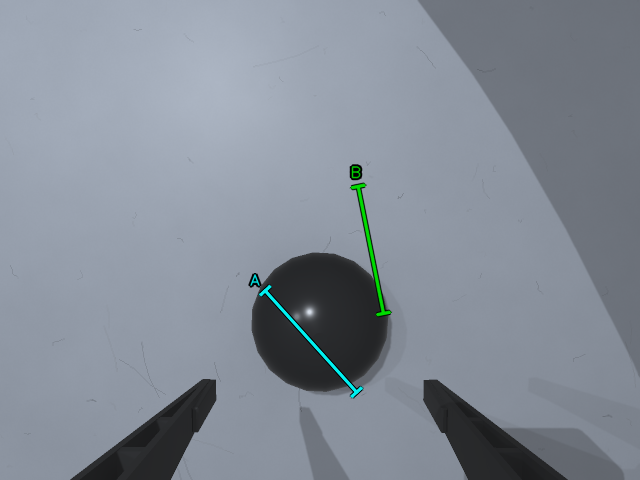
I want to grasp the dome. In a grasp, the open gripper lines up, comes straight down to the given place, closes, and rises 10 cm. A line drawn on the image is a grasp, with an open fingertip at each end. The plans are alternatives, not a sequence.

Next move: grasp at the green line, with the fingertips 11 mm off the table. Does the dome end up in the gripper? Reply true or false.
false

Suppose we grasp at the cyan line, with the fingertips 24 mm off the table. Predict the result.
It slips out of the fingers as they lift.
